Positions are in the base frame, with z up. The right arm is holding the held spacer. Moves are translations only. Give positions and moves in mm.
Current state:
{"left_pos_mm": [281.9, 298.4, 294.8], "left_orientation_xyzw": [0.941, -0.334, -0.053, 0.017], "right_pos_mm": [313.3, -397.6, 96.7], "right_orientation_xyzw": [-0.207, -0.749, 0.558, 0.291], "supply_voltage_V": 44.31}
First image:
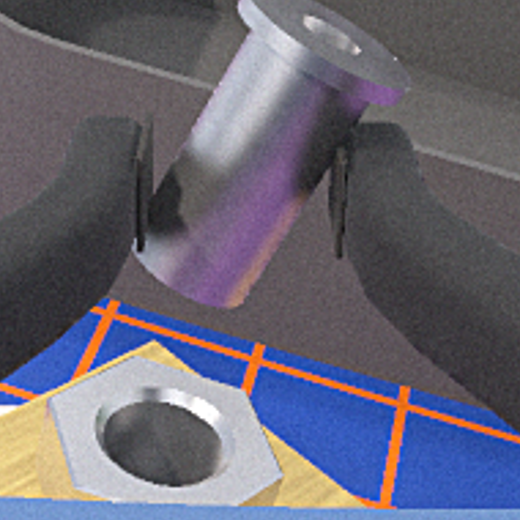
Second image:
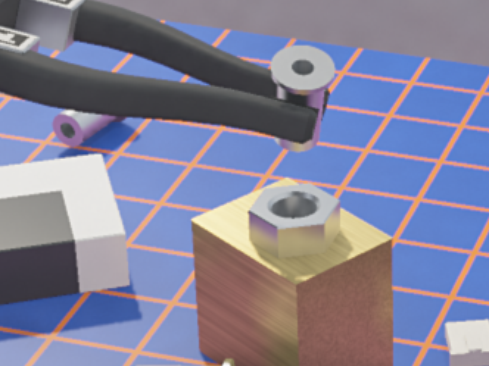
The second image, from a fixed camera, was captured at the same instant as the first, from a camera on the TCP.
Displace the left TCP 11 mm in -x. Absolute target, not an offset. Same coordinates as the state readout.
[270.9, 298.4, 294.8]
